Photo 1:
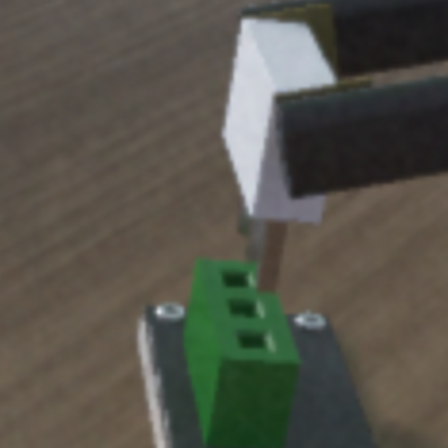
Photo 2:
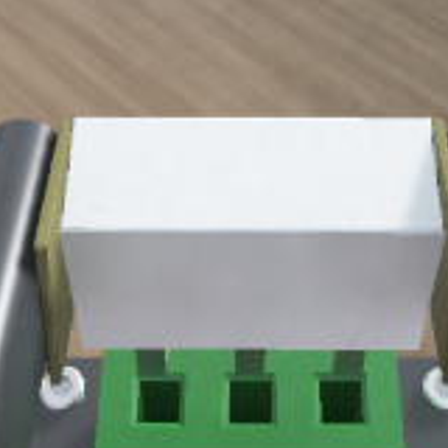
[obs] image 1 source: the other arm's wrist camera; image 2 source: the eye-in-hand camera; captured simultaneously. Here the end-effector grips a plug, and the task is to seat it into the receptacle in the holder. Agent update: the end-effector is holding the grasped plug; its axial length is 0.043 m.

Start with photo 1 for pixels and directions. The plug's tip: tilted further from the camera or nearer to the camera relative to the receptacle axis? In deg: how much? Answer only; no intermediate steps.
0°
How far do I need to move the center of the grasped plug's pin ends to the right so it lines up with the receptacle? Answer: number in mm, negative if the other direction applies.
-0.1
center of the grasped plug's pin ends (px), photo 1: (255, 258)
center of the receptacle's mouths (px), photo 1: (245, 308)
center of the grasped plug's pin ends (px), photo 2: (250, 362)
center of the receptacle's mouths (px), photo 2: (249, 399)
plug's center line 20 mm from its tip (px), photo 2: (251, 284)
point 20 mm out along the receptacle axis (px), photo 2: (250, 329)
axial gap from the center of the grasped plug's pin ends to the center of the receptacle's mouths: 11.3 mm
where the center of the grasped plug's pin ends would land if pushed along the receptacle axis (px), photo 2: (249, 400)
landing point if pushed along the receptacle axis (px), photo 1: (246, 308)
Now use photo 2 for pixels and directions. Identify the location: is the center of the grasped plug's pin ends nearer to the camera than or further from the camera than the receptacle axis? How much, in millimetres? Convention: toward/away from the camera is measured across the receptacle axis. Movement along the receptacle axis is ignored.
0.1 mm nearer
